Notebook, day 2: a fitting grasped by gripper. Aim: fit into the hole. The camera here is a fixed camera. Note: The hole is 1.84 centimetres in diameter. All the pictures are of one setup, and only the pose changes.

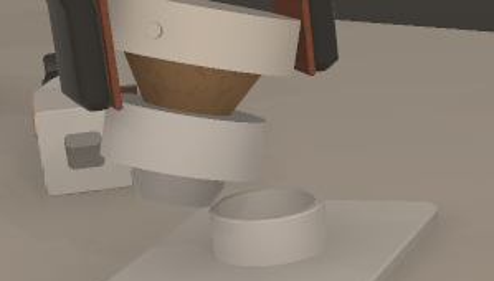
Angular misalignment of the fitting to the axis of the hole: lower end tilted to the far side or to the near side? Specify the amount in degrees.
7.8° to the near side
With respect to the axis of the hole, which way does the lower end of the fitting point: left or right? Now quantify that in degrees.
15.1° left
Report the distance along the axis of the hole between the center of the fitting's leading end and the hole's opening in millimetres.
2.1 mm

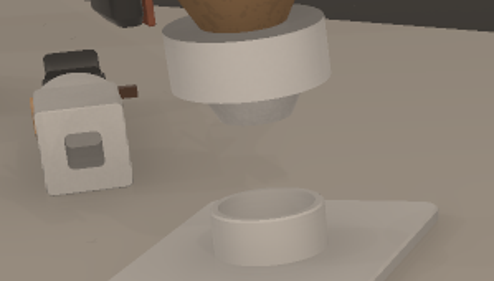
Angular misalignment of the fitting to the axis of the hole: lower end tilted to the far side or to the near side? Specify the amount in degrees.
1.8° to the far side
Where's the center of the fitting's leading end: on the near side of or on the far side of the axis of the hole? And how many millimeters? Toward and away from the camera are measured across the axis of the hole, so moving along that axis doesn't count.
0.0 mm
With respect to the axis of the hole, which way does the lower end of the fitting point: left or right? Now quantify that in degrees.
1.1° right
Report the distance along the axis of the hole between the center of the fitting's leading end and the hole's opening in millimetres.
17.1 mm

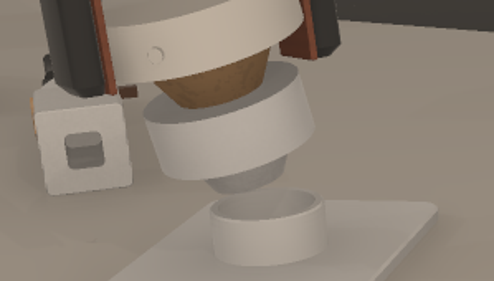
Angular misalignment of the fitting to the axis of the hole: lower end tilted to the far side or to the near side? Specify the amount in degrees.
3.5° to the far side
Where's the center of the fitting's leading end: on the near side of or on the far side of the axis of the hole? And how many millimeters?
2.1 mm to the near side
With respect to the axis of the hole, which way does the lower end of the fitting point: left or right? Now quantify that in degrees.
10.5° right
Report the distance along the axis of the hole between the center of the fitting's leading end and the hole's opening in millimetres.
5.8 mm

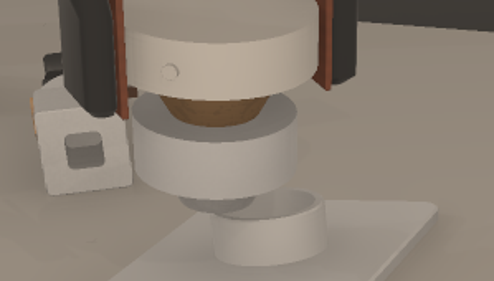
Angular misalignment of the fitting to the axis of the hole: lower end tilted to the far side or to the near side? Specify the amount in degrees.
9.4° to the far side
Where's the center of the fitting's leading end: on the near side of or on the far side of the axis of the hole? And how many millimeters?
5.3 mm to the near side
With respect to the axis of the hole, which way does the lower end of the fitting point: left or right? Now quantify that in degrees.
5.6° left
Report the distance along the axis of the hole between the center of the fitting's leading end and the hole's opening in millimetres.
3.7 mm

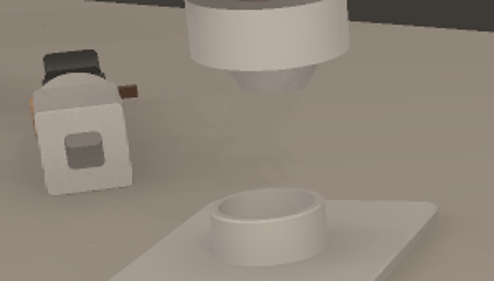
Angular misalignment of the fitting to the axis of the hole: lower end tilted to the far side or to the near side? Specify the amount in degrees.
2.5° to the far side
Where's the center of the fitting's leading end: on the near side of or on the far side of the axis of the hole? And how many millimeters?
3.9 mm to the far side
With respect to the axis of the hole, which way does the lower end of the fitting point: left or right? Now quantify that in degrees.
1.1° left
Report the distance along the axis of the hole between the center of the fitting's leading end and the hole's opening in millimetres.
21.7 mm

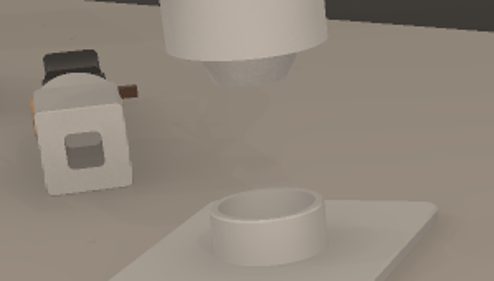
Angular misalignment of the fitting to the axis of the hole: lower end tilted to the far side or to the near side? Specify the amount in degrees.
0.0°
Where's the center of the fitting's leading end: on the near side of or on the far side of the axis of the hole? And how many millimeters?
0.0 mm
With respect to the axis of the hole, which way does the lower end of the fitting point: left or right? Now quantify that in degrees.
0.0°
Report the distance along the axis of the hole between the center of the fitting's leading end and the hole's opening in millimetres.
24.0 mm

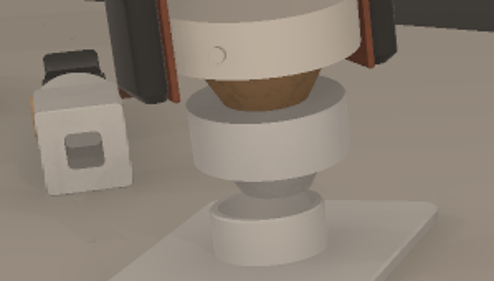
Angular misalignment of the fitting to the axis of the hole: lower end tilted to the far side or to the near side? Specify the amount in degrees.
4.9° to the far side
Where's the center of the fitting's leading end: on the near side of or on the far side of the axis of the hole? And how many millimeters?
0.9 mm to the far side
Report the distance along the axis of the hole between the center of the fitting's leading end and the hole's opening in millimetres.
3.1 mm

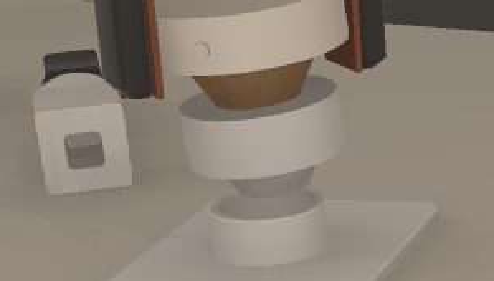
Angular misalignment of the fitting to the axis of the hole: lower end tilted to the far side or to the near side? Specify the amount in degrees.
1.4° to the far side
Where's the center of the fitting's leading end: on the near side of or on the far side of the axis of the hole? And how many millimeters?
0.6 mm to the far side
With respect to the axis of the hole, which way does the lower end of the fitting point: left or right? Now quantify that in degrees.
3.4° right
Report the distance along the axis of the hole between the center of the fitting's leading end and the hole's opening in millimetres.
3.1 mm
